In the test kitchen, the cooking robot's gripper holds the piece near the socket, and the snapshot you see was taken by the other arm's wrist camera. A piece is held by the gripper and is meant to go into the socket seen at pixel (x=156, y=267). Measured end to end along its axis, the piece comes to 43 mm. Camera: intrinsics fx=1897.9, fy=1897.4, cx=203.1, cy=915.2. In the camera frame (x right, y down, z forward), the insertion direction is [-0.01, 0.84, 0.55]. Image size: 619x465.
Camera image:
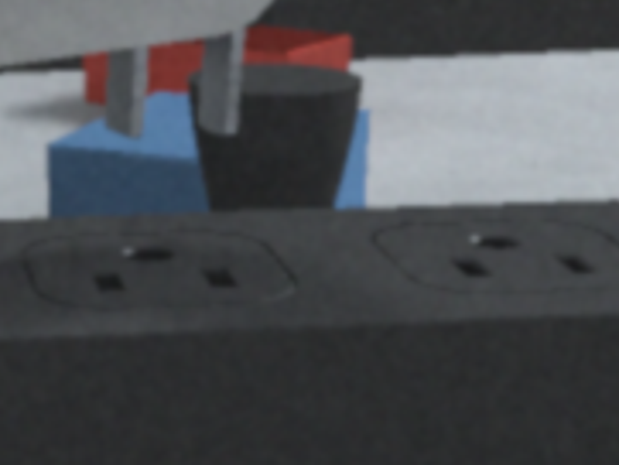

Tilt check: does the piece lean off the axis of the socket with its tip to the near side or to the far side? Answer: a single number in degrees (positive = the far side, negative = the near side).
-2
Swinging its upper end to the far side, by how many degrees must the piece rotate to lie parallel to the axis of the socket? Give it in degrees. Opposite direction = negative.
-2
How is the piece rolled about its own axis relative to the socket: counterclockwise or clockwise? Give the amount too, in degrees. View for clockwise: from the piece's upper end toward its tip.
21 degrees counterclockwise
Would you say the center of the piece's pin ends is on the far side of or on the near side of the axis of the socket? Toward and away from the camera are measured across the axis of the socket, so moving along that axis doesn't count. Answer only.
far side
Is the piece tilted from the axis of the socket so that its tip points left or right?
left
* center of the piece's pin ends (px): (148, 125)
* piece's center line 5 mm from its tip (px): (151, 79)
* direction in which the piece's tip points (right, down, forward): [-0.08, 0.85, 0.52]
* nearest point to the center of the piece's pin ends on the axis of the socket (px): (155, 156)
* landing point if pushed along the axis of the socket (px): (149, 230)
